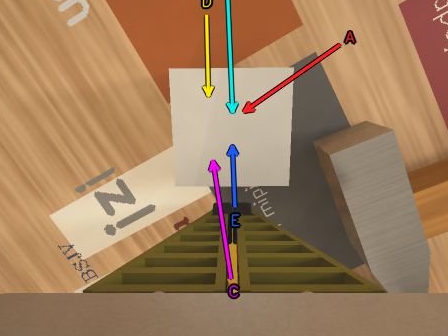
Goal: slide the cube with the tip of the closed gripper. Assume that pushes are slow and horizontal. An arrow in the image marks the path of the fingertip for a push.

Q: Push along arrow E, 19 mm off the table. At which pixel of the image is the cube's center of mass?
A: (231, 121)

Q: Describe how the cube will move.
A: It slides along with almost no turn.
